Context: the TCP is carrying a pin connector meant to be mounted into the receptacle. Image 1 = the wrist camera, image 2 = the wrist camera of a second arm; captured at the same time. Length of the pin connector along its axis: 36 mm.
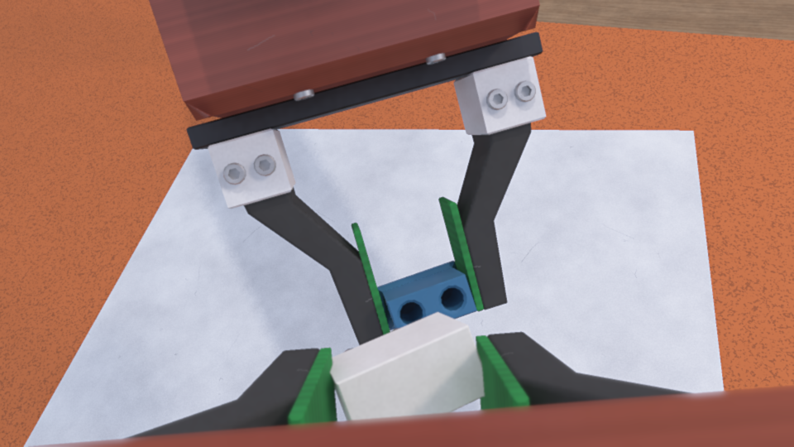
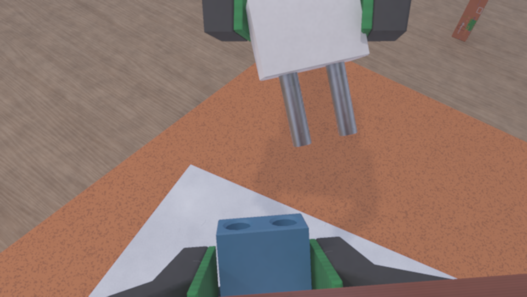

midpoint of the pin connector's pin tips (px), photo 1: x=375, y=348
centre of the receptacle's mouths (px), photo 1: x=432, y=306
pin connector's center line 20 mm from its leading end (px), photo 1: x=395, y=367
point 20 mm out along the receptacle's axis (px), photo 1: x=444, y=321
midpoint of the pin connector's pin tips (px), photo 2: x=325, y=139
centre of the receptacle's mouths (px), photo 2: x=261, y=222
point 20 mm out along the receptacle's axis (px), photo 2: x=256, y=145
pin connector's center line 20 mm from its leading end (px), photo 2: x=309, y=60
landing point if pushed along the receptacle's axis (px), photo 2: x=328, y=216
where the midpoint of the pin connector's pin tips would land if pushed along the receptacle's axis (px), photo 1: x=371, y=329
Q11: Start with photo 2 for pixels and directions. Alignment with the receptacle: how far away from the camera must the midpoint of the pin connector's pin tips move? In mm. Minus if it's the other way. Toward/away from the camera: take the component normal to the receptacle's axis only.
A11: -2.7
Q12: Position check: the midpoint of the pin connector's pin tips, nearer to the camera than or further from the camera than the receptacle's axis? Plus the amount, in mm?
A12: further, 2.7 mm
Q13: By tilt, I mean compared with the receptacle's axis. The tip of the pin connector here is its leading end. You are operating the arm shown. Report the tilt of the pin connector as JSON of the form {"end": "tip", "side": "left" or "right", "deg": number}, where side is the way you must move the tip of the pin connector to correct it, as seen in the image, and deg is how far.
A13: {"end": "tip", "side": "left", "deg": 9}
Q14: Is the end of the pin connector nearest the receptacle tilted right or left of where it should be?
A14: right
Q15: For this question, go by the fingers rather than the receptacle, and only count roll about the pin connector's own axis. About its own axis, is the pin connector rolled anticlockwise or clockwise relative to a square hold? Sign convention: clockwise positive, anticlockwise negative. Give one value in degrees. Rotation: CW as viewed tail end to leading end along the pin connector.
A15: -16
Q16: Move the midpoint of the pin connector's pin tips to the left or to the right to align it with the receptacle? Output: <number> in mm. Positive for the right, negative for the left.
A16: -17.4
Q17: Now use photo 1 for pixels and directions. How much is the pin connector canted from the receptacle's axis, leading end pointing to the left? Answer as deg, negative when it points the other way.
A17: +9
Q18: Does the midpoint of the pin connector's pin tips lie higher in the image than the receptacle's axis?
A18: no
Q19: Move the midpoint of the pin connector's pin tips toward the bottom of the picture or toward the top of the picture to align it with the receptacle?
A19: up
